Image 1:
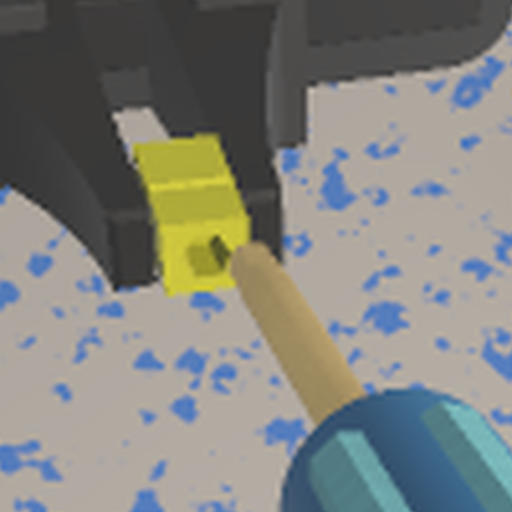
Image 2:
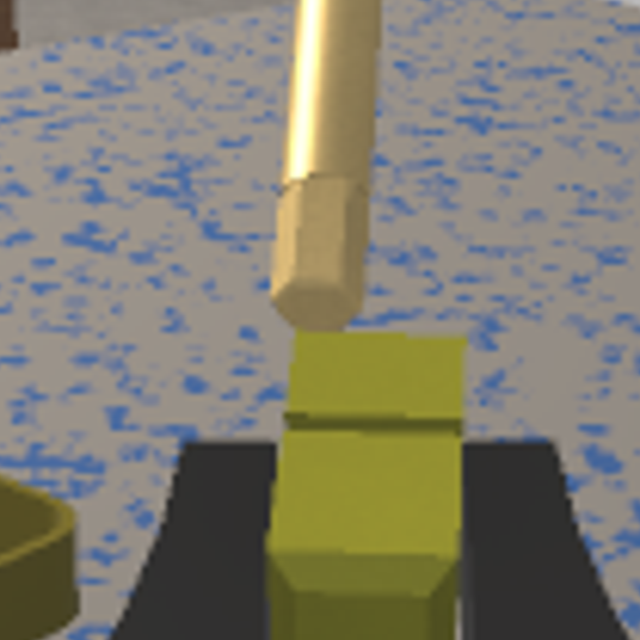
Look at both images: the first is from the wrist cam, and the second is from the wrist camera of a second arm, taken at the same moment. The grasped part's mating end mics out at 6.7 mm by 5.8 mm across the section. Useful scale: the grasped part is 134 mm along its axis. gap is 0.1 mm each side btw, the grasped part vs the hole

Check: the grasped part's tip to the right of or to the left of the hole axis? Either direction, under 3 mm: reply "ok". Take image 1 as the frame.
Right
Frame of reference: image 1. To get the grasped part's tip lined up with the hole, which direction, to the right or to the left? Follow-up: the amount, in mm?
Left, 5.2 mm
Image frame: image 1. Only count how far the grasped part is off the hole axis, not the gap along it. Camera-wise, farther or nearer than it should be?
Nearer
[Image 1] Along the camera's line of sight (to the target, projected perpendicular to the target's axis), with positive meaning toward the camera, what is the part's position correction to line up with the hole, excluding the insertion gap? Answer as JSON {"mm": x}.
{"mm": -1.1}
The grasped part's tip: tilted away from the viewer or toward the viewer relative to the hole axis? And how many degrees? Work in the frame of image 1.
Away, 13.9°
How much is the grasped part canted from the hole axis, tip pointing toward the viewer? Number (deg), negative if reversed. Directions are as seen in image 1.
-13.9
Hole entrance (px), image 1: (206, 256)
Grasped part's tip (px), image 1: (251, 264)
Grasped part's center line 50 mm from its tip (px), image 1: (335, 400)
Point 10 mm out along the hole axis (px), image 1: (220, 297)
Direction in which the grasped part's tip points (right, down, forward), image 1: [-0.29, -0.47, 0.83]
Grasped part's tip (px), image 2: (316, 309)
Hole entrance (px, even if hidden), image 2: (380, 395)
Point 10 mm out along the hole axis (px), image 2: (386, 310)
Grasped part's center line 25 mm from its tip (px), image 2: (335, 57)
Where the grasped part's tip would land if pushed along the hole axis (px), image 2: (309, 367)
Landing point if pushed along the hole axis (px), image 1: (241, 237)
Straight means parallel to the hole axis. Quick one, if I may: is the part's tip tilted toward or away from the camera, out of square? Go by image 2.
Away
